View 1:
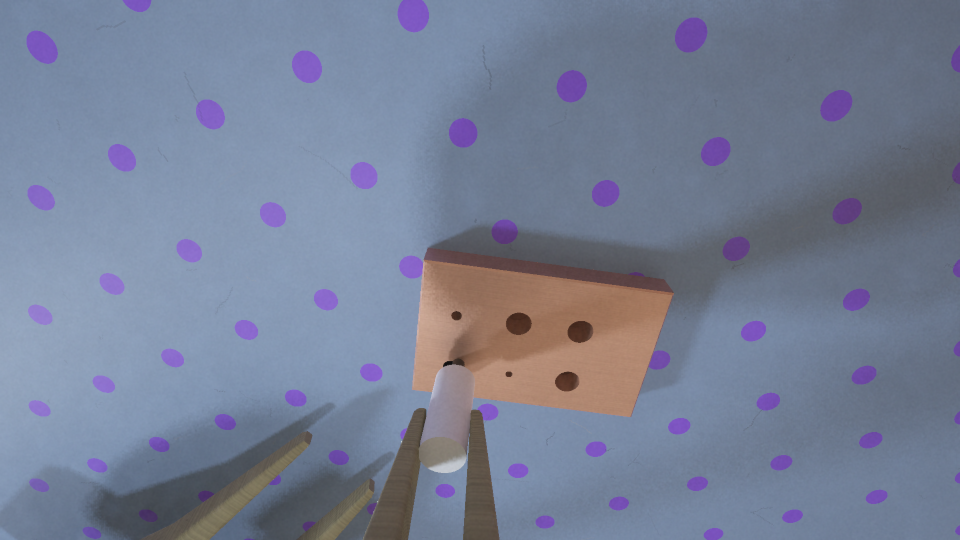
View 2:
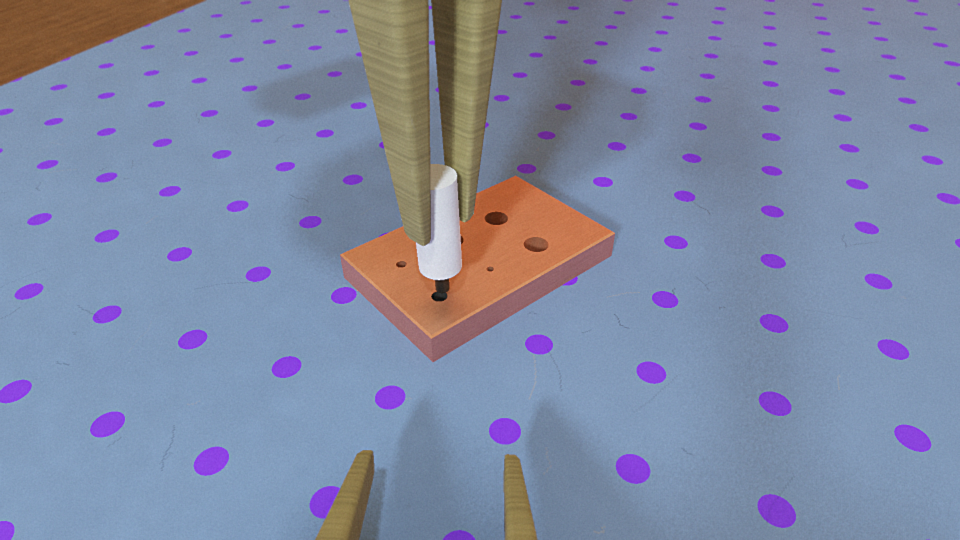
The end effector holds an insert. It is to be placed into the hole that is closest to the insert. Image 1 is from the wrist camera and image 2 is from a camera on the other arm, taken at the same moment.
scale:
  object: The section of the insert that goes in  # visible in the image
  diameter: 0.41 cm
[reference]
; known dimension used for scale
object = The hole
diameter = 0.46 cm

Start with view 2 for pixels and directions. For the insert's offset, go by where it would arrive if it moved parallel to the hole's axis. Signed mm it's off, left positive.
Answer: -1.0 mm
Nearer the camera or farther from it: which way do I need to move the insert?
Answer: Nearer the camera.
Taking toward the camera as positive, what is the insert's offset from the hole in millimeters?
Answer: -2.9 mm
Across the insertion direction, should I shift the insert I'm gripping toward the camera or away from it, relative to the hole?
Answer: I should shift it toward the camera.
